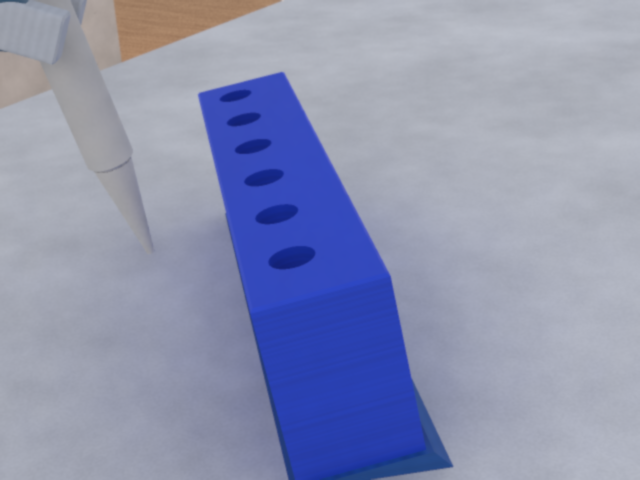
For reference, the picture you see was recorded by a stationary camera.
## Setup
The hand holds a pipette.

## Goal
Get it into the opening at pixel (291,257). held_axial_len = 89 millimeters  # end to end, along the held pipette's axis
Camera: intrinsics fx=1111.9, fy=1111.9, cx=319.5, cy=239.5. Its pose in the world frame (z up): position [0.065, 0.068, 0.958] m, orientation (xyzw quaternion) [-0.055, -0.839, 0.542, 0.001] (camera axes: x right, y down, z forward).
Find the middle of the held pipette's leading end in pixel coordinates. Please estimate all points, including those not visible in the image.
(150, 251)
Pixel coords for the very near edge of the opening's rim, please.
(296, 267)
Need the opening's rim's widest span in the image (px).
48 px
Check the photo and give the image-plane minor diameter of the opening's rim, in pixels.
21 px
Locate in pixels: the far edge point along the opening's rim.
(287, 247)
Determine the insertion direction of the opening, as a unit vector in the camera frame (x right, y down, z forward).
[0.20, 0.88, 0.43]
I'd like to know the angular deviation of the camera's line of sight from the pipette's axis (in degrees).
60.2°
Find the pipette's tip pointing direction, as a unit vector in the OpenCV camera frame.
[0.27, 0.80, 0.53]
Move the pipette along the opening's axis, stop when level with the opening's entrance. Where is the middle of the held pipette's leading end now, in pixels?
(151, 252)
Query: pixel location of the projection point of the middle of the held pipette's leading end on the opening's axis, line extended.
(291, 256)
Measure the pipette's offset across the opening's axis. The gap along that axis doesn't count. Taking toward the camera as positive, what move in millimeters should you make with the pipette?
23.0 mm
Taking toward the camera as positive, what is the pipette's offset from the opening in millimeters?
-23.0 mm
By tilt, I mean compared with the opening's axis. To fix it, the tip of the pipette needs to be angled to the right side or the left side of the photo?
It needs to be angled to the left side.
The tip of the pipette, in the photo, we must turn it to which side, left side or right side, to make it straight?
left
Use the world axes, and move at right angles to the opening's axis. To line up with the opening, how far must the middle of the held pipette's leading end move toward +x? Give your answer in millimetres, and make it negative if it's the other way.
-32.8
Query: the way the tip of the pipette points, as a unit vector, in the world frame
[-0.22, -0.13, -0.97]
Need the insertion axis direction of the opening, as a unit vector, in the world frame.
[-0.15, -0.01, -0.99]
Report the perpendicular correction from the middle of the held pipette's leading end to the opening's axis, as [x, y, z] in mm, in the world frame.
[-32.8, 19.8, 4.7]
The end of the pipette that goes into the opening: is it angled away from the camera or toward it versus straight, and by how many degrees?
Away from the camera, 6.6°
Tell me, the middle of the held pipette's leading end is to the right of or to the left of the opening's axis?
left
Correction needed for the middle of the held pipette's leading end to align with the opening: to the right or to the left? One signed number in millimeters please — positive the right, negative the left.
30.9
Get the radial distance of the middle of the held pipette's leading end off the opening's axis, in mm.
38.6 mm
